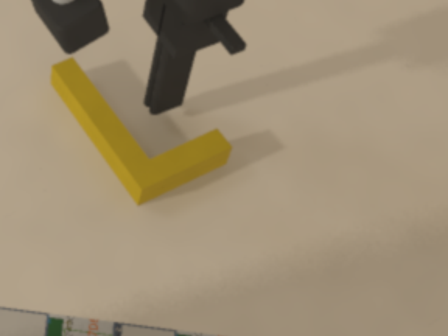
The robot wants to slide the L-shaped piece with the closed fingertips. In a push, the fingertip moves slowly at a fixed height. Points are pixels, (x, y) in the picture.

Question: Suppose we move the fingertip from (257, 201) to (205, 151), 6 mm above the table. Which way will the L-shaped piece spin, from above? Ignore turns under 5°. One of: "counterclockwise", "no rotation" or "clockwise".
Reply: counterclockwise
